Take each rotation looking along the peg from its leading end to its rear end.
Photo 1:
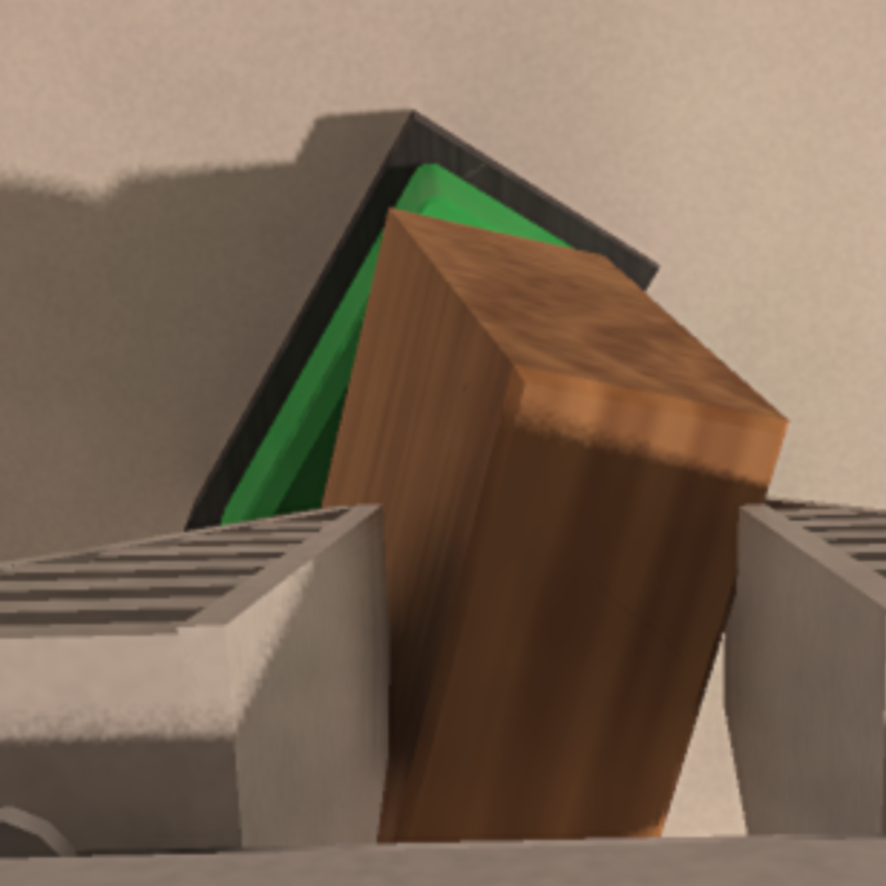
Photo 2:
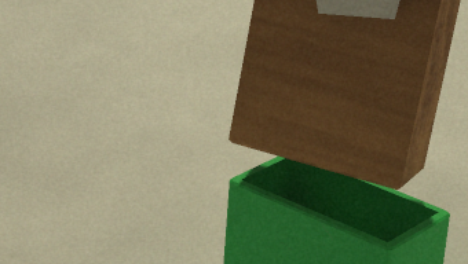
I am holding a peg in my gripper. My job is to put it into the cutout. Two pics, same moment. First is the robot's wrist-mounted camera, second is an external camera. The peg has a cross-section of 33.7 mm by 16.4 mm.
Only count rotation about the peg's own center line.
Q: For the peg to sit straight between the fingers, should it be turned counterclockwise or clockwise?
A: clockwise
